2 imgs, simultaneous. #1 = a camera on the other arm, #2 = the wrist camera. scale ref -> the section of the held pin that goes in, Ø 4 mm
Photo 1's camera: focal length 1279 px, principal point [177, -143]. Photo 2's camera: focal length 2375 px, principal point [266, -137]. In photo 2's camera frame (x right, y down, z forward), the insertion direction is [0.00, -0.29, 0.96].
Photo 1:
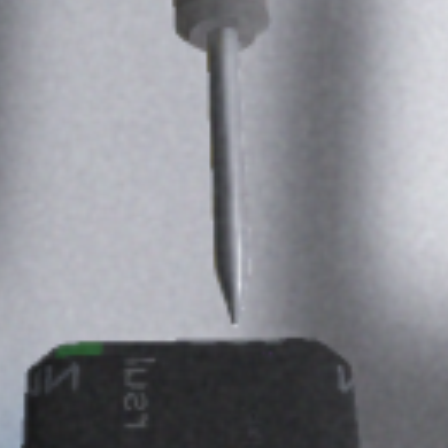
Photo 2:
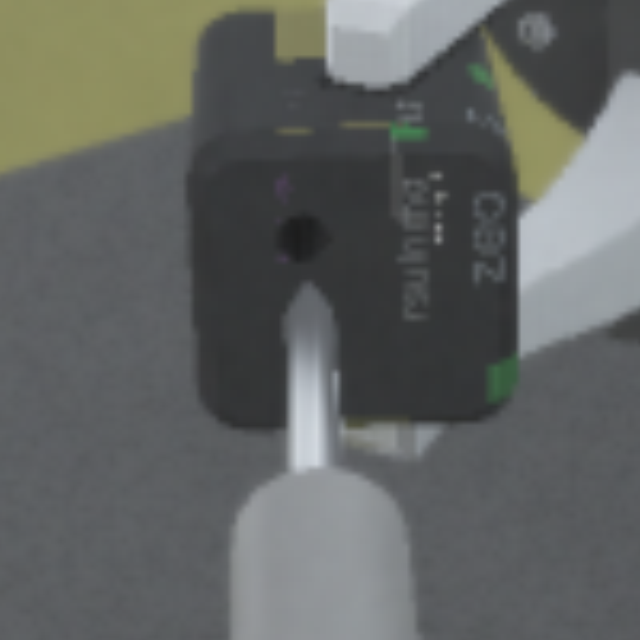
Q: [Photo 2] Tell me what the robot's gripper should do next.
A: It's lined up and straight, so slide it straight in.
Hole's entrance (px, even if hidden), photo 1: [240, 408]
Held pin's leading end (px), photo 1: [235, 325]
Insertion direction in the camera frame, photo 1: [0.01, 0.73, -0.68]
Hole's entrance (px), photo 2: [302, 238]
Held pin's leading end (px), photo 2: [308, 284]
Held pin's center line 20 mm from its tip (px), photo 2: [313, 404]
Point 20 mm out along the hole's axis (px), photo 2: [307, 349]
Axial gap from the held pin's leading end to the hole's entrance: 8.5 mm
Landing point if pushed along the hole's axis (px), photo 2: [306, 240]
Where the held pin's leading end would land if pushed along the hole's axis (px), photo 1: [239, 407]
